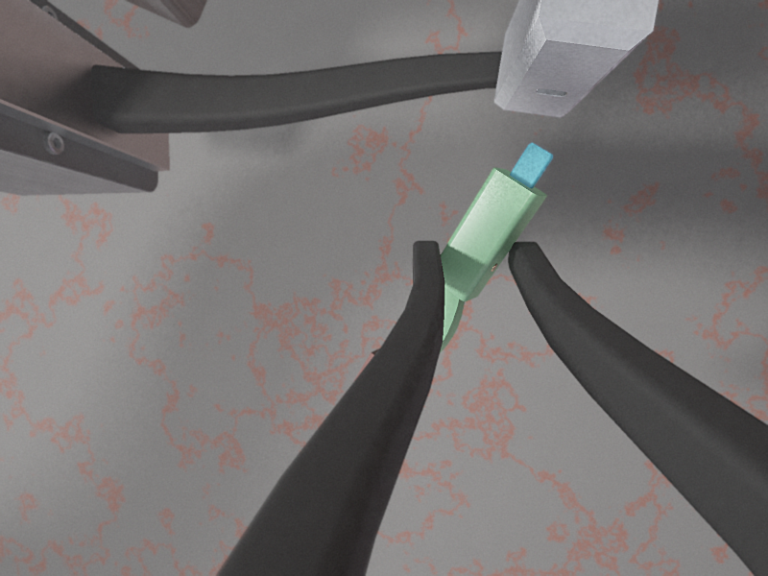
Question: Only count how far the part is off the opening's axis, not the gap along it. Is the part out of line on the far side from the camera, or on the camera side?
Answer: On the camera side, 5.7 mm.

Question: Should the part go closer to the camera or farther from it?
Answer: Farther

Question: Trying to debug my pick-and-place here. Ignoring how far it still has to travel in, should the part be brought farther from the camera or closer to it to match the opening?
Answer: Farther

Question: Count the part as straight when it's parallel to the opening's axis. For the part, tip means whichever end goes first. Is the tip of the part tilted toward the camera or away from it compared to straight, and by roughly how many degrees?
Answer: Toward the camera, 19°

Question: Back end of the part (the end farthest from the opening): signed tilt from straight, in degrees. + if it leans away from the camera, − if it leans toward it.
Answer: 19°

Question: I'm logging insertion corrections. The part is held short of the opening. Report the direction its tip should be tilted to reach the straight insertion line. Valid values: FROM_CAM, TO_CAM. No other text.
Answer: FROM_CAM

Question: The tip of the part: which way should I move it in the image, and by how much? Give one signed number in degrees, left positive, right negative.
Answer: 25°
